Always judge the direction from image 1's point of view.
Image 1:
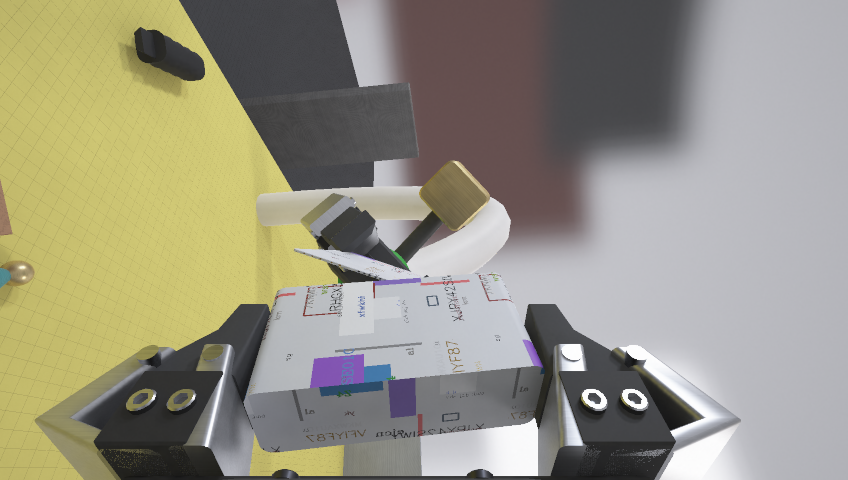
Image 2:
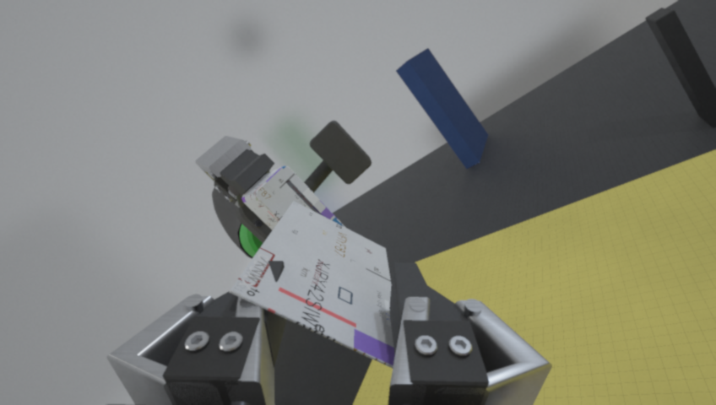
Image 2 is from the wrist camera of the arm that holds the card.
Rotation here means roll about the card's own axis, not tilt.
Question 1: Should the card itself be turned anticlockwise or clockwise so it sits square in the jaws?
Clockwise
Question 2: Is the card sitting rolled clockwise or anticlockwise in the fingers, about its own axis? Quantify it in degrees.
Anticlockwise, 28°
